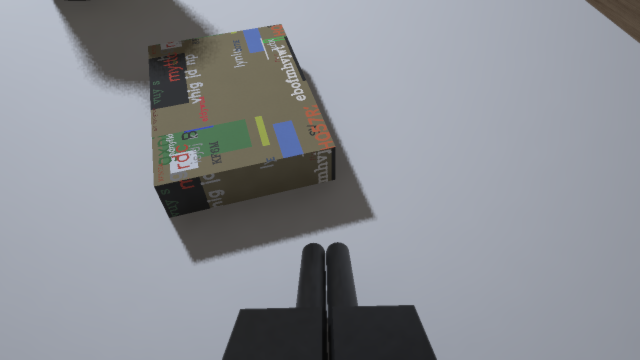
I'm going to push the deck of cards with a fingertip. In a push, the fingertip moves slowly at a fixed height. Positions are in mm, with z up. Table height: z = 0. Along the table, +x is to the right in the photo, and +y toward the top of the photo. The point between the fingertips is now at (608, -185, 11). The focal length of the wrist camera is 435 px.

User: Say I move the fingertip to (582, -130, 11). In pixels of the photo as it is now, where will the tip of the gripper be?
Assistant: (259, 155)

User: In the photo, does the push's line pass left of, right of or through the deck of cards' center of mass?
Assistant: Through it

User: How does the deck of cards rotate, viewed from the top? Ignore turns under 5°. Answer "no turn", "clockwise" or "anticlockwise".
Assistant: no turn
